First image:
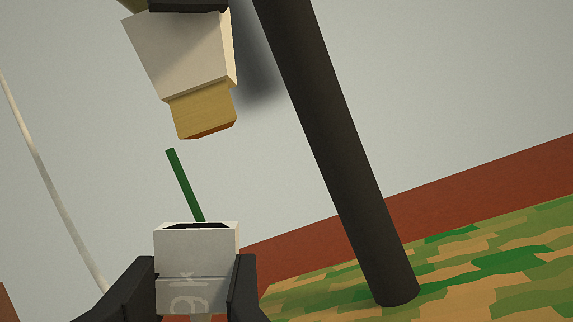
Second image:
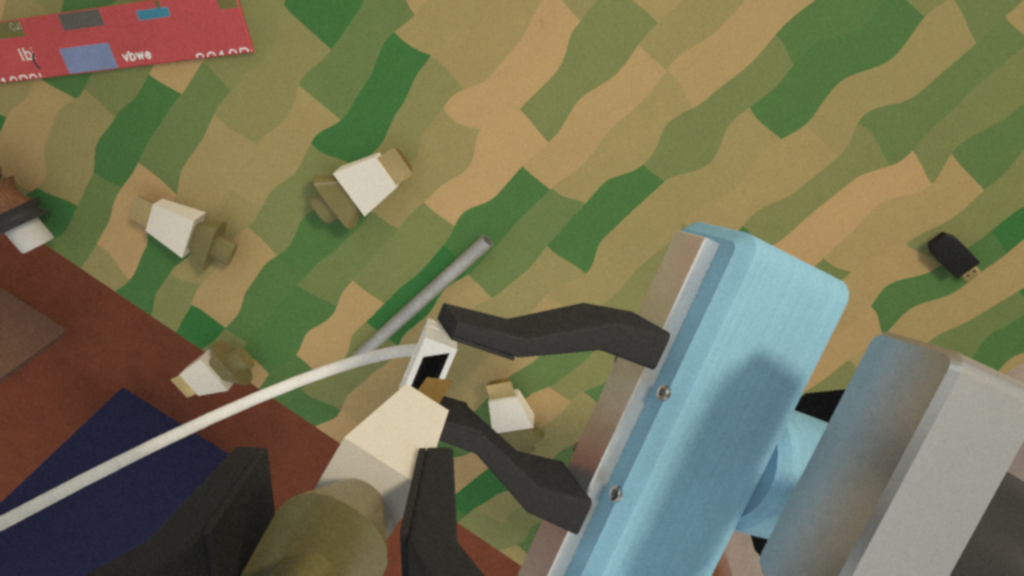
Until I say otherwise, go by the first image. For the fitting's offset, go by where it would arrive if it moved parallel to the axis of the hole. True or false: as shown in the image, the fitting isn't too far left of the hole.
True

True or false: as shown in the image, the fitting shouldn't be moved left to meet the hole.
False

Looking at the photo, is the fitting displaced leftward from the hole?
No

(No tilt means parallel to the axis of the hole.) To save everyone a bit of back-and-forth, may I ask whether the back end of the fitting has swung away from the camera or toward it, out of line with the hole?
Away

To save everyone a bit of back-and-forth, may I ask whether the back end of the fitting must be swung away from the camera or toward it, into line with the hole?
Toward

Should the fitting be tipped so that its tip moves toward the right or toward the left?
Its tip should move toward the left.

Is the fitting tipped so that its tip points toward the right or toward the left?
Its tip points toward the right.

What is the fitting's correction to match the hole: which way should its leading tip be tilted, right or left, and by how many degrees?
Left, 13 degrees
